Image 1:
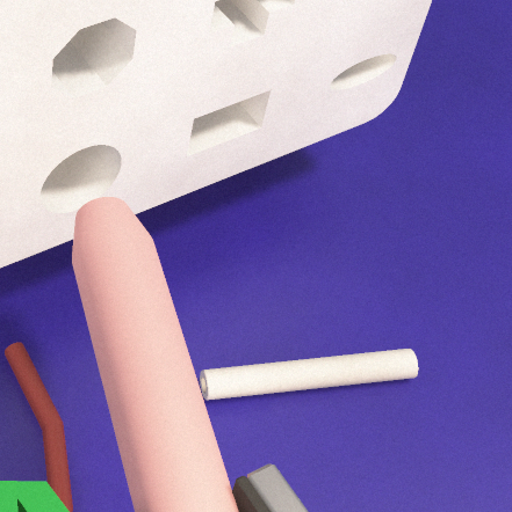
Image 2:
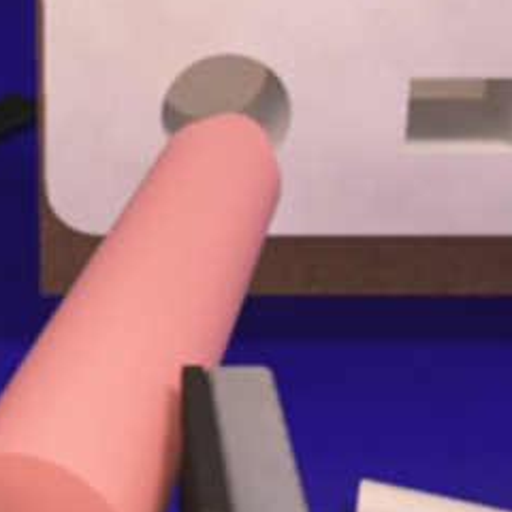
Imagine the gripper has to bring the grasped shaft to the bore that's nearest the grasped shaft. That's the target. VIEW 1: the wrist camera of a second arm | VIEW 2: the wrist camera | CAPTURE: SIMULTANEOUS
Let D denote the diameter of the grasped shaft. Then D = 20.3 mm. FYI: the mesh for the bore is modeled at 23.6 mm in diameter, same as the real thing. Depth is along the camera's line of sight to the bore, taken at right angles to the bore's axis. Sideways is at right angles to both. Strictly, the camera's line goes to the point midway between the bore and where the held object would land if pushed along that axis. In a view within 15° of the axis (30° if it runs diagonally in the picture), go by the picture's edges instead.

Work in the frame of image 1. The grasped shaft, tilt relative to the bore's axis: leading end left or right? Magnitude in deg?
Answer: 16° right

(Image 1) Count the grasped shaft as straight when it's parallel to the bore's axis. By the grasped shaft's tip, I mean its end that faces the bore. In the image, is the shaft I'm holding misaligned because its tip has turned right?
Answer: Yes

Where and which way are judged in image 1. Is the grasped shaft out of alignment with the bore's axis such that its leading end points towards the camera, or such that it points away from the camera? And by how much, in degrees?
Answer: 8° away

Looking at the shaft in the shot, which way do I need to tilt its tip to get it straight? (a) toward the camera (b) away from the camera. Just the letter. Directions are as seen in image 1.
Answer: a

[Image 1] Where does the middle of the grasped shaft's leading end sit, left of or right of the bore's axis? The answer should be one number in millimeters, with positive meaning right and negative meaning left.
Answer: -0.9

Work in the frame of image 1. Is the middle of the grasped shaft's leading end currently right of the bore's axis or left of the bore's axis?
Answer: Left

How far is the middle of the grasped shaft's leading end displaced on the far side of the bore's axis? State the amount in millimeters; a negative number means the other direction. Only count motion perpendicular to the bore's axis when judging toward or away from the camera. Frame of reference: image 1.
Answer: 2.0

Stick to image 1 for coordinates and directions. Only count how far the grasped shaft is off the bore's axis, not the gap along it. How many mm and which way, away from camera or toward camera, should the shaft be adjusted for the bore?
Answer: 2.0 mm toward the camera.
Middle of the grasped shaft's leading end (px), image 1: [102, 214]
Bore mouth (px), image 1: [81, 179]
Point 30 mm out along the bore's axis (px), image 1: [144, 265]
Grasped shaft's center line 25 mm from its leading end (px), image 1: [125, 296]
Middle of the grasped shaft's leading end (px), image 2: [233, 150]
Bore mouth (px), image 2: [226, 115]
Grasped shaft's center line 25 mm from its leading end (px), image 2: [201, 212]
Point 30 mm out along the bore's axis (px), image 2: [248, 187]
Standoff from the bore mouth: 10.6 mm
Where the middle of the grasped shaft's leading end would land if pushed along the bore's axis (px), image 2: [225, 126]
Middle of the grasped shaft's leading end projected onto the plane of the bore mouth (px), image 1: [80, 185]
